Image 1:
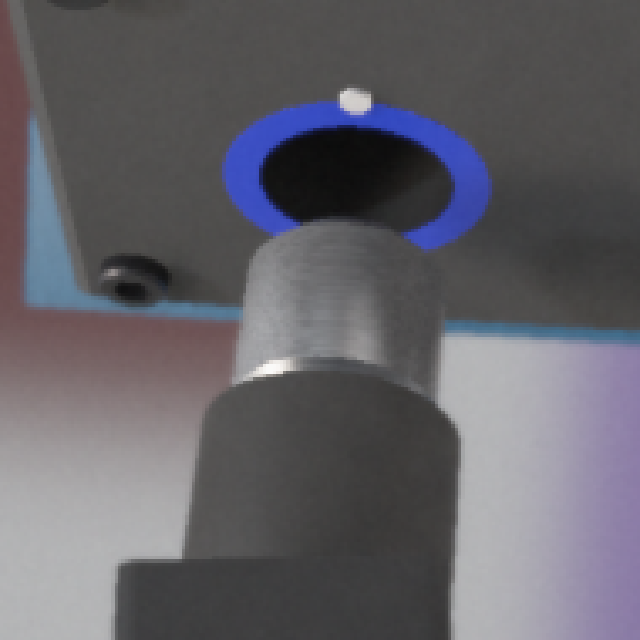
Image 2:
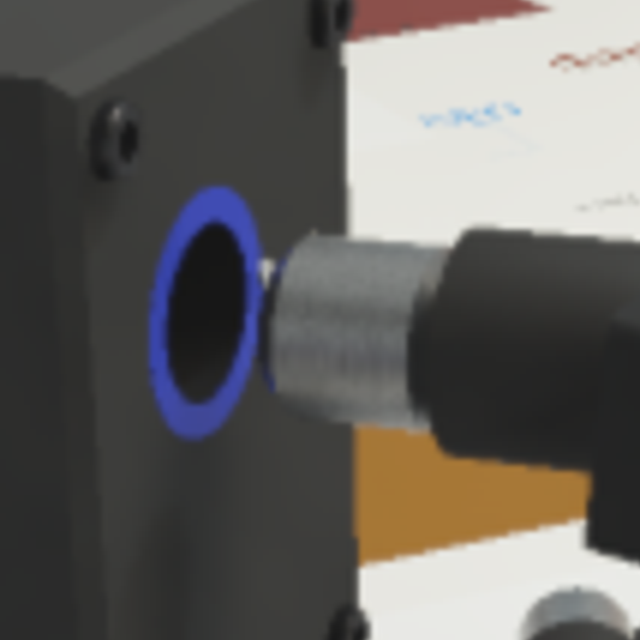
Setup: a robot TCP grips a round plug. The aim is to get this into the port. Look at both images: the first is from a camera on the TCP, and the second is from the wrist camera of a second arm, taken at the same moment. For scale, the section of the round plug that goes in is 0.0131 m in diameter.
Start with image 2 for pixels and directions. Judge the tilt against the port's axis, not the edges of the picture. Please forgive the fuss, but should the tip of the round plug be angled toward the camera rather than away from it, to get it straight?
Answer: No
